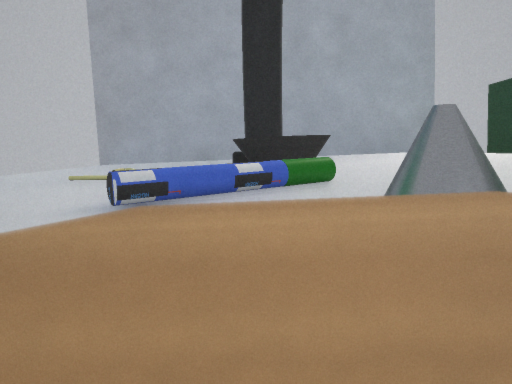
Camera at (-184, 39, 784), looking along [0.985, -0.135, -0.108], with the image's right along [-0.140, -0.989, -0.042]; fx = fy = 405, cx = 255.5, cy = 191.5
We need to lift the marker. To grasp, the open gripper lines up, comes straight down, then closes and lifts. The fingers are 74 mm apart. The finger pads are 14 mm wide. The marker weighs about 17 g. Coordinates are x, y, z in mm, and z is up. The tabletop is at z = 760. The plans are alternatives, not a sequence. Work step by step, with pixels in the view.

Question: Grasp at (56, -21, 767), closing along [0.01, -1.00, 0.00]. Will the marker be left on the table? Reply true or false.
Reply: Open fingertips: (239, 177) and (358, 171)
Their height above the table: 7 mm
Way in: a finger hits the marker at (240, 166).
Answer: true

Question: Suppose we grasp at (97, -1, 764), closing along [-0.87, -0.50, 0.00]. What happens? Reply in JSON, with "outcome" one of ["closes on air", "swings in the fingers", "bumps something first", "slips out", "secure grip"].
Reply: Open fingertips: (228, 175) and (294, 178)
Their height above the table: 4 mm
Way in: a finger hits the marker at (304, 158).
Answer: {"outcome": "bumps something first"}
